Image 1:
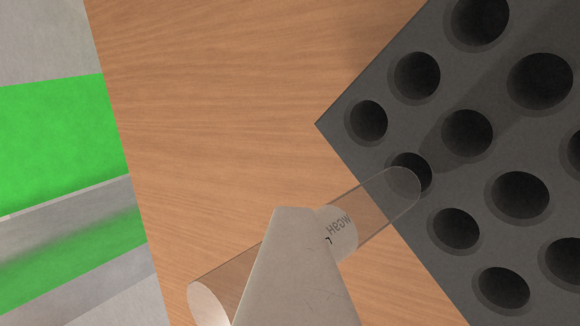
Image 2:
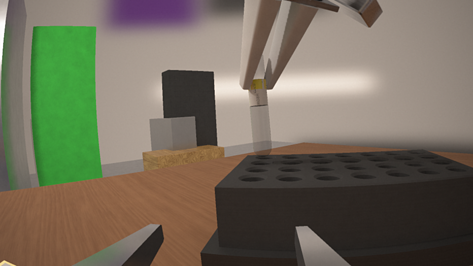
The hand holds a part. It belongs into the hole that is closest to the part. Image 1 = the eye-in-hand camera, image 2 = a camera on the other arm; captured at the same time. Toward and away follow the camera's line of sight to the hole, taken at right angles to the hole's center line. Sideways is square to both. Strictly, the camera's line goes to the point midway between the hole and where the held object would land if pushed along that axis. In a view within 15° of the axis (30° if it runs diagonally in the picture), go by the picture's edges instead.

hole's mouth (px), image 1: [408, 174]
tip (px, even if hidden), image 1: [407, 181]
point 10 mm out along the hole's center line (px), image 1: [397, 183]
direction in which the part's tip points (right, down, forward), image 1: [0.68, -0.29, 0.68]
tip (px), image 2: [263, 156]
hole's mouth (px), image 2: [262, 162]
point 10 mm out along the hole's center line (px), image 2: [261, 152]
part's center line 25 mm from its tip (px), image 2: [261, 129]
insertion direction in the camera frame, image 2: [0.05, 1.00, 0.08]
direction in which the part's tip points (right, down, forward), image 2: [0.09, 1.00, 0.02]
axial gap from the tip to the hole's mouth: 6.0 mm
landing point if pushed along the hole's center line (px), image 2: [263, 163]
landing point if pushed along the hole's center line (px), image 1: [413, 176]
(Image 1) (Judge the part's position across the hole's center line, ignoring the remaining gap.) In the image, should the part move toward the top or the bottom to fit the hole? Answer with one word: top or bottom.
top
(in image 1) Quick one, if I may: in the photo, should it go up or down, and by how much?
Up, 1.9 mm
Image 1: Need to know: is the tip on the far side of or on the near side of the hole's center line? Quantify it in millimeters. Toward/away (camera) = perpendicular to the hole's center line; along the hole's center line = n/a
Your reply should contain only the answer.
1.3 mm to the near side
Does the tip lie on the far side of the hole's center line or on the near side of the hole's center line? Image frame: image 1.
near side
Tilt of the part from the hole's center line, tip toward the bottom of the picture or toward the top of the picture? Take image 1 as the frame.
down
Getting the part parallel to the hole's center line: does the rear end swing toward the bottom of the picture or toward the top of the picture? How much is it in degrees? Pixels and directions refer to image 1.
3.0° down
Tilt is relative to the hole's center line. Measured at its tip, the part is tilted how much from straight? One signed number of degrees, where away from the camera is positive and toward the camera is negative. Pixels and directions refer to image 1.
-2.6°
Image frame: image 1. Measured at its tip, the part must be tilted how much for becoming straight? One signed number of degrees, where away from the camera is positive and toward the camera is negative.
+2.6°
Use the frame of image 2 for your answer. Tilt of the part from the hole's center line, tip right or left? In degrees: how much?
2.4° right
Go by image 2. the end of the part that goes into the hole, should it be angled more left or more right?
left
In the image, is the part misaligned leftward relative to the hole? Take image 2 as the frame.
No
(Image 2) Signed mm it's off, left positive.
-1.2 mm
